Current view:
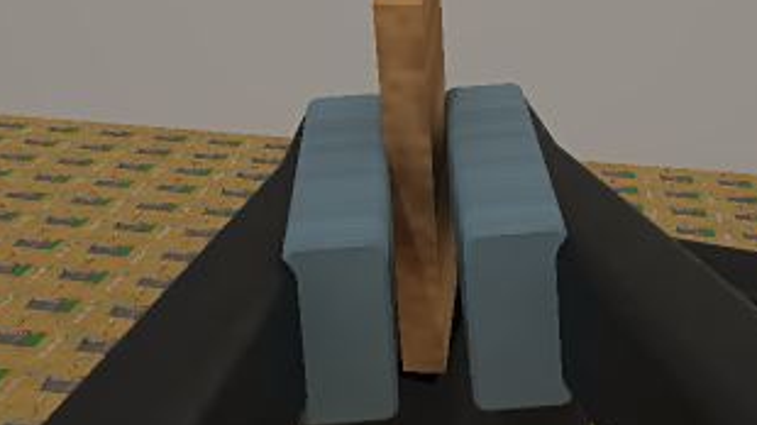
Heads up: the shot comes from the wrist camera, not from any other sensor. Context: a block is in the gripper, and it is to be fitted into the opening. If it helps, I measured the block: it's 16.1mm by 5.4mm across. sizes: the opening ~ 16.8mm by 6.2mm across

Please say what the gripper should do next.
Roll the block 13° clockwise, as seen from its back end. Then push it straight in.
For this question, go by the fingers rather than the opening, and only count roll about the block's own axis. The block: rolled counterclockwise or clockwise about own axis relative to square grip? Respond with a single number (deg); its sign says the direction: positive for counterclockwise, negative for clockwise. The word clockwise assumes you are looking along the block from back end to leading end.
-9
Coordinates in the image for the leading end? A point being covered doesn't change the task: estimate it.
[431, 327]
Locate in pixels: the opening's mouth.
[432, 330]
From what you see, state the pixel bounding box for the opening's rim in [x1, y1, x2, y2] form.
[388, 280, 474, 385]
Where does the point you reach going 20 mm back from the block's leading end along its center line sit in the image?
[423, 208]
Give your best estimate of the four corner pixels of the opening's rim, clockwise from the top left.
[432, 280], [474, 290], [433, 385], [388, 374]
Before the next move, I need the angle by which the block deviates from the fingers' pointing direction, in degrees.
74
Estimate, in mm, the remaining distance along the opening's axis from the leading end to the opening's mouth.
0.5 mm
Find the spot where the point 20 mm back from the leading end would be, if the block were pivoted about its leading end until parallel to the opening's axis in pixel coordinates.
[422, 209]
